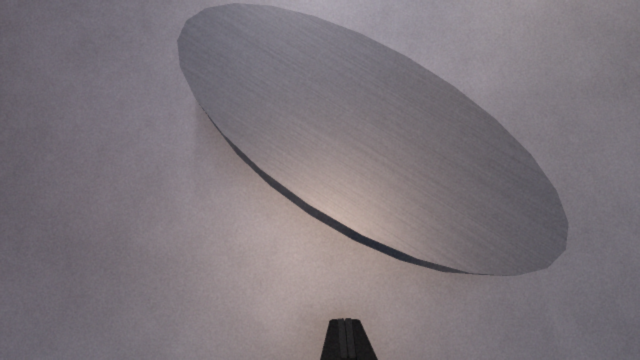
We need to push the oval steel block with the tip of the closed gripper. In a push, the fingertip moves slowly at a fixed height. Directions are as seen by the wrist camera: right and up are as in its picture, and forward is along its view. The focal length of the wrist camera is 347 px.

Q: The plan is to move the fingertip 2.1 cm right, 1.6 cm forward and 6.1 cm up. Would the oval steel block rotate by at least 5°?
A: Yes
